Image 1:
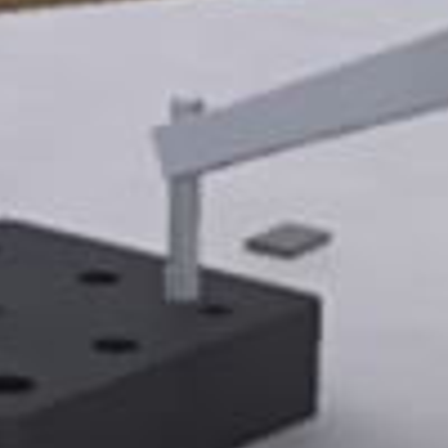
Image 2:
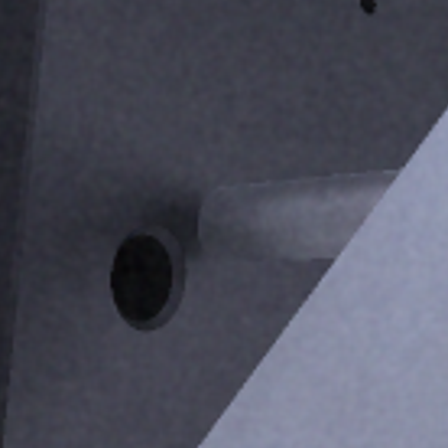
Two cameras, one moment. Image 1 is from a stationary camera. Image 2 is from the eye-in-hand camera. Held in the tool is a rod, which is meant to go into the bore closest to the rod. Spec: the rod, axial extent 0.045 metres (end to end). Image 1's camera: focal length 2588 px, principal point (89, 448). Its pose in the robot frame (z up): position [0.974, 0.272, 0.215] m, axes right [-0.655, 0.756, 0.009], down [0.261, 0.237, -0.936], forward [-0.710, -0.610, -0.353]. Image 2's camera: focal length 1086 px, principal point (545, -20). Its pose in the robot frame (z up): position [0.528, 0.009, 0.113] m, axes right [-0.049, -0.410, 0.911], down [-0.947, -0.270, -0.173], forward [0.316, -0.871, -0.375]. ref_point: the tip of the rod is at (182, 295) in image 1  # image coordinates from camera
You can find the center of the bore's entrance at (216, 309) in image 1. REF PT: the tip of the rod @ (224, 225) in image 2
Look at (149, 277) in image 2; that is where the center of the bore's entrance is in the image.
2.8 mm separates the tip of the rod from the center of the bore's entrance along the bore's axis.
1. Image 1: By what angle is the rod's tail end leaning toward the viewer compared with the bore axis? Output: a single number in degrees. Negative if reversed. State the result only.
-1
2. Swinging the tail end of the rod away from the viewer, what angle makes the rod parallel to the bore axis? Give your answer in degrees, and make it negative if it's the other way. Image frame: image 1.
-1
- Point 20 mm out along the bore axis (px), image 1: (218, 222)
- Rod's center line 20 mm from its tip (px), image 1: (184, 208)
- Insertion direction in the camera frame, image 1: [-0.01, 0.94, 0.35]
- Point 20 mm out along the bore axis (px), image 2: (338, 259)
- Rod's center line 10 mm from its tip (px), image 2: (312, 218)
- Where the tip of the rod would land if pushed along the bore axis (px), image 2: (200, 228)
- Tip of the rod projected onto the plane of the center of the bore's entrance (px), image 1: (181, 308)
